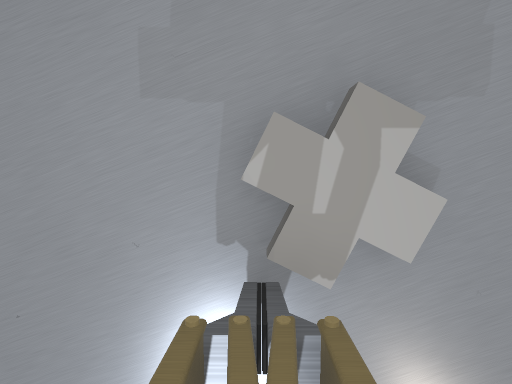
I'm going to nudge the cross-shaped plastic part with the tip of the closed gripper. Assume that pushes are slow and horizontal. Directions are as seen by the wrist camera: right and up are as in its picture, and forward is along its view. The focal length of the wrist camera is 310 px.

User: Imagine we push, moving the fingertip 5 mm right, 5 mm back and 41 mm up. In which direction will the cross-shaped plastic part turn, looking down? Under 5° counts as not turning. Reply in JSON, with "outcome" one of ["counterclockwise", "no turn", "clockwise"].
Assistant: {"outcome": "clockwise"}
